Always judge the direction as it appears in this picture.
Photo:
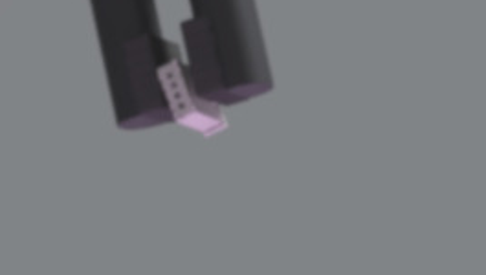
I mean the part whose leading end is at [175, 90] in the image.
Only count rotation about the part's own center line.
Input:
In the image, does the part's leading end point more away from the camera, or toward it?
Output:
toward
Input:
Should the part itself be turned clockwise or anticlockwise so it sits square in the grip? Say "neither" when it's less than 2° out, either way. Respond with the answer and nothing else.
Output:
clockwise
